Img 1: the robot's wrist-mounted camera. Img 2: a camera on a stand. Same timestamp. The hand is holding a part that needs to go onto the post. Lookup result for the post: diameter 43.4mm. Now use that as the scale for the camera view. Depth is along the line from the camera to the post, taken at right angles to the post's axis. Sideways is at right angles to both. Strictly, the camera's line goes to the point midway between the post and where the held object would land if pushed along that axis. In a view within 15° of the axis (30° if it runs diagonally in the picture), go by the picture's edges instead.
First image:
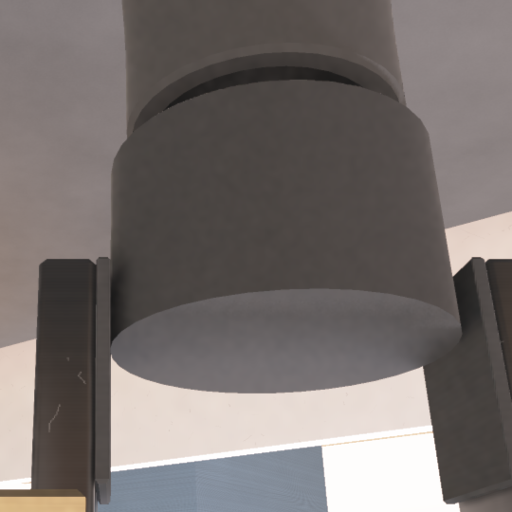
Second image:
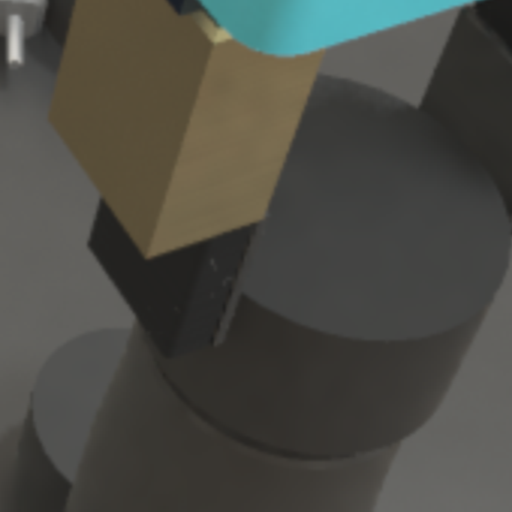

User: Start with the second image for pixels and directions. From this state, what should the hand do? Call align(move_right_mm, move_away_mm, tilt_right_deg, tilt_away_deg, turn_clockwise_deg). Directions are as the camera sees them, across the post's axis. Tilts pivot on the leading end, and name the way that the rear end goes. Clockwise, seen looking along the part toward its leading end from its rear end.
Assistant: align(0.0, 0.0, 0, 0, 0)
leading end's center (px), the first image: (265, 173)
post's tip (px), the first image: (262, 136)
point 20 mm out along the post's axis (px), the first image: (272, 251)
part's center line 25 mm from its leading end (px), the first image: (277, 324)
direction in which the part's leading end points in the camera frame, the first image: [0.01, -0.93, 0.38]
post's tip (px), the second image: (280, 341)
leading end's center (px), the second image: (290, 316)
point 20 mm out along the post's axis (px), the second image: (311, 263)
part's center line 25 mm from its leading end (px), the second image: (330, 215)
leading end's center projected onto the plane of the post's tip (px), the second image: (280, 341)
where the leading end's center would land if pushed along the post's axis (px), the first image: (262, 136)
